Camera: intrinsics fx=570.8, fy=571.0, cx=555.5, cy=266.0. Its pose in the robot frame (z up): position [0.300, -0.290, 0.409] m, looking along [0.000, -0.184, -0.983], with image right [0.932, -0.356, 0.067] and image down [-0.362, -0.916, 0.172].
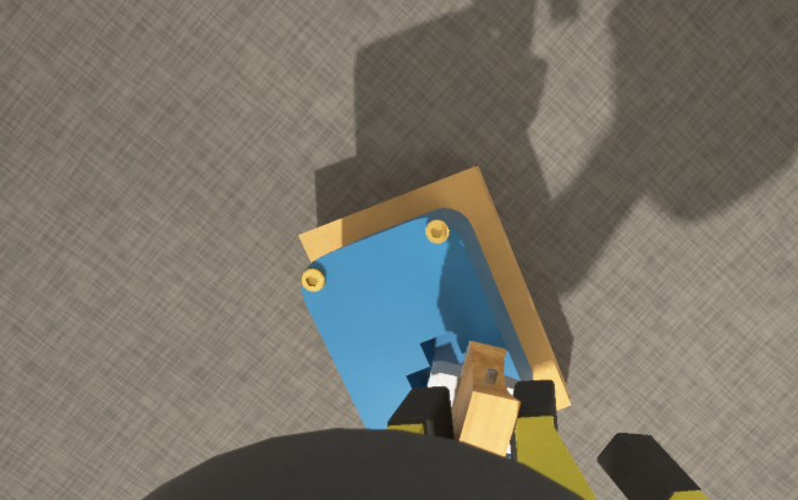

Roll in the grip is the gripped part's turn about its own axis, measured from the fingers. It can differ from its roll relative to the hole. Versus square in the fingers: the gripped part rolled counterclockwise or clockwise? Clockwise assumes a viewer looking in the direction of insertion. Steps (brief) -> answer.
Across its tip, its midline runs from (441, 373) to (504, 387)
Square in the fingers, that would run from (440, 384) to (505, 376)
So it's rolled about 20° clockwise
Final answer: Clockwise
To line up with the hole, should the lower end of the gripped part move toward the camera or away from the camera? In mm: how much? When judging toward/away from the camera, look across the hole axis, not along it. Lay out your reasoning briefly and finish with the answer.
Tip at (473, 380), hole at (452, 375)
Gap along the axis ≈ 10.0 mm
Pushed straight in, it lands at (476, 368)
Its miss has a component of 12.2 px toward the camera
Scale that way ≈ 3.12 px/mm
Offset = 12.2 / 3.12 = 3.9 mm
Final answer: Away, 3.9 mm
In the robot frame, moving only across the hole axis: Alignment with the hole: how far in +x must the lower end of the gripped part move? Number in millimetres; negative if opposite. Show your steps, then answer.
Move right ≈ -6.4 mm, along [0.81, -0.59, 0.00]
Move away from the camera ≈ 3.9 mm, along [-0.59, -0.81, 0.00]
x: -6.4 × 0.81 + 3.9 × -0.59 = -7.5 mm
Final answer: -7.5
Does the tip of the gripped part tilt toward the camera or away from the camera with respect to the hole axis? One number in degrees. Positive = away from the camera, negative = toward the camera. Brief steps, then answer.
Tip at (473, 380)
30 mm back along its center line: (476, 421)
If it were straight, that would be at (464, 426)
The difference has a component of 7.7 px toward the camera
At about 3.97 px/mm, that's 7.7 / 3.97 = 1.9 mm
Its back end leans asin(1.9 / 30) = 4° that way, so its tip points away from the camera
Final answer: +4
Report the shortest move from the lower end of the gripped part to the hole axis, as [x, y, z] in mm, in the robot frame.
[-7.5, 0.6, 0.0]
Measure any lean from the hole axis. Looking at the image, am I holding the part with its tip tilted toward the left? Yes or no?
Yes
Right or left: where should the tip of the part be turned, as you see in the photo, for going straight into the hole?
right
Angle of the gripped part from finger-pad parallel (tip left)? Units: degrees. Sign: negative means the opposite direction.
+10
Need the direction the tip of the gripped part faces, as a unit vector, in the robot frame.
[-0.10, 0.00, -0.99]
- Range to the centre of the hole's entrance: 18.1 cm
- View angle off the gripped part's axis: 19°
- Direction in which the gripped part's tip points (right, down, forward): [-0.16, -0.13, 0.98]
